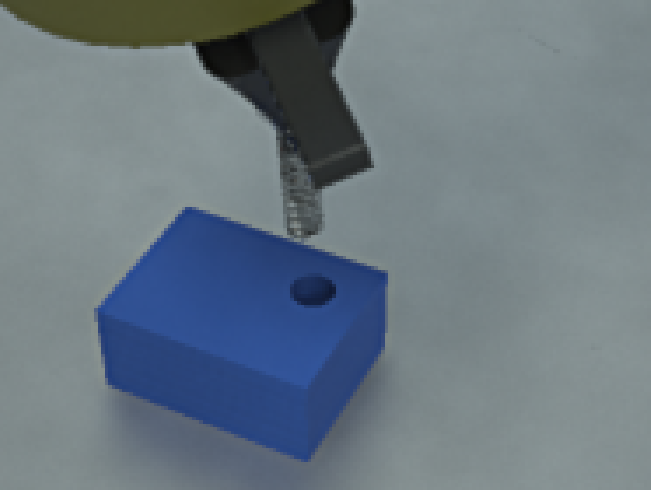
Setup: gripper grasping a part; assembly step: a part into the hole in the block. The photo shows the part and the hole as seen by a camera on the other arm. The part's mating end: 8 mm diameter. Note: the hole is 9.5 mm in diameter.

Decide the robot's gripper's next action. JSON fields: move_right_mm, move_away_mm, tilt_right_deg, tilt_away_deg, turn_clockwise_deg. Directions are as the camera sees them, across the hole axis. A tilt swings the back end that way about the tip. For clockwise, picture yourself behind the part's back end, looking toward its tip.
{"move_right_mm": 1.2, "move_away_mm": -3.5, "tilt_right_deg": 4, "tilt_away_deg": -5, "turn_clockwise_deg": 0}

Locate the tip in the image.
(306, 228)

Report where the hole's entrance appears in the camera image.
(313, 290)

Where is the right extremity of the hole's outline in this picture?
(336, 290)

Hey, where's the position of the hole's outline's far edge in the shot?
(312, 274)

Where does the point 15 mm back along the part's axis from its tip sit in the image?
(299, 165)

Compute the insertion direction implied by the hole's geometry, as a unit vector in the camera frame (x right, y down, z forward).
[0.00, 0.68, 0.73]

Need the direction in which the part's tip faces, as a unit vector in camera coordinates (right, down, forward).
[0.07, 0.74, 0.67]

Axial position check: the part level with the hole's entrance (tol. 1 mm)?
no

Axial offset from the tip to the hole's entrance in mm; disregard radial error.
13.8 mm

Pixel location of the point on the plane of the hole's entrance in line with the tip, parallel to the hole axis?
(306, 278)

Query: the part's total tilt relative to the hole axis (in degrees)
6.0 degrees
